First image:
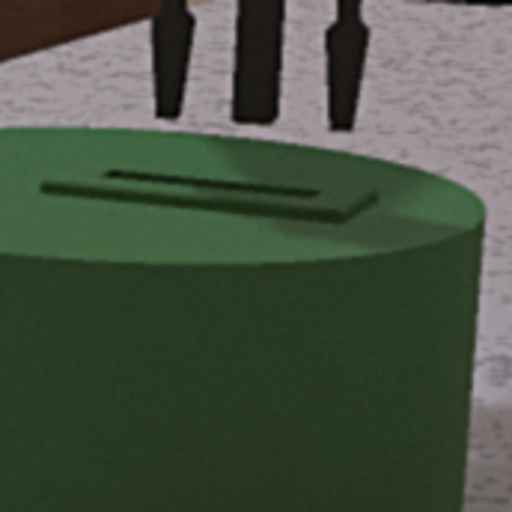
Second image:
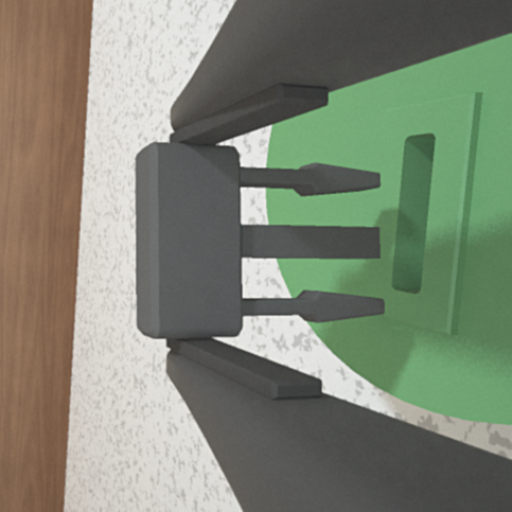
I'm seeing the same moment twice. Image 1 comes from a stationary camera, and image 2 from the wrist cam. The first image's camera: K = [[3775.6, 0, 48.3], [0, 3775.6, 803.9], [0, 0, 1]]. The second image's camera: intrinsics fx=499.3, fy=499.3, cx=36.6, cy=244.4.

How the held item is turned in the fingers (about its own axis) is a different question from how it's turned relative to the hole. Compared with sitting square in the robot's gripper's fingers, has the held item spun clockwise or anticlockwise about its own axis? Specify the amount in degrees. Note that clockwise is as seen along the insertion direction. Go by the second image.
Anticlockwise, 4°
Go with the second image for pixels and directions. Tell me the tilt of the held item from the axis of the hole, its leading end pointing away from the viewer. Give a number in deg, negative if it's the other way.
0
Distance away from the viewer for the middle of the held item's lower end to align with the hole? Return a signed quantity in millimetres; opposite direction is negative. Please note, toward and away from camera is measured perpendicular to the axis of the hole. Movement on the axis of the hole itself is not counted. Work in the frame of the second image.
0
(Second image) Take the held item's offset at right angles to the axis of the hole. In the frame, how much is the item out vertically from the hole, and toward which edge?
5 mm, toward the bottom edge
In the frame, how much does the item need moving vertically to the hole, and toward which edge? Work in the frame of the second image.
5 mm, toward the top edge
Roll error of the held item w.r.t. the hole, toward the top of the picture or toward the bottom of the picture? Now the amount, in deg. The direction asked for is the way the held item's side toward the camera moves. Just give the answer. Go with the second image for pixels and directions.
Up, 8°
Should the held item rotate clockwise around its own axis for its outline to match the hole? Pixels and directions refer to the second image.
Yes
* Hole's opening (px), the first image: (210, 183)
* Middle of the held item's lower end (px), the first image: (254, 122)
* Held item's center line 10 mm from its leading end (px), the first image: (259, 42)
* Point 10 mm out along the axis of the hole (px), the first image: (214, 104)
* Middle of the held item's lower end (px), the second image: (370, 243)
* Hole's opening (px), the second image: (412, 214)
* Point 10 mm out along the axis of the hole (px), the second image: (364, 213)
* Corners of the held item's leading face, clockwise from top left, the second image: (357, 177), (380, 171), (384, 314), (360, 312)
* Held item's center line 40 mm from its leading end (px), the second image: (158, 240)
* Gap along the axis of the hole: 8 mm
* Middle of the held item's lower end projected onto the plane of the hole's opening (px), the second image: (409, 244)
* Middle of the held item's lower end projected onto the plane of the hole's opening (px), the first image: (251, 187)
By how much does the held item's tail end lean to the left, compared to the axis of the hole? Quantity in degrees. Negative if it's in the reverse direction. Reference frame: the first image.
0
